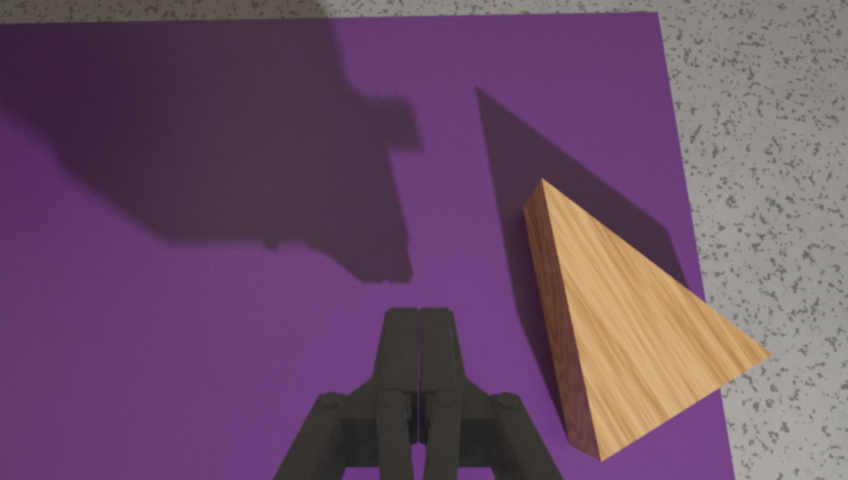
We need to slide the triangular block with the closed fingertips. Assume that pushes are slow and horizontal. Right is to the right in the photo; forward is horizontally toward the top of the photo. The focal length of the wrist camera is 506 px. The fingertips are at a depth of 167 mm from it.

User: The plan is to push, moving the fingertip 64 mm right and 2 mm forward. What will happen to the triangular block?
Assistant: It slides along with almost no turn.

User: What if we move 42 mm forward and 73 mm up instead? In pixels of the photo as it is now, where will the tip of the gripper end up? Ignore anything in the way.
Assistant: (419, 107)

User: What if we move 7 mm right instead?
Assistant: (439, 333)

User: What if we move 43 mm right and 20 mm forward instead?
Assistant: (544, 274)

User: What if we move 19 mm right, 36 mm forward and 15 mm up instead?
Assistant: (478, 214)

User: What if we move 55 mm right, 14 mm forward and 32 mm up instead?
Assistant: (619, 272)

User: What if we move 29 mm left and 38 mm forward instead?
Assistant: (336, 222)
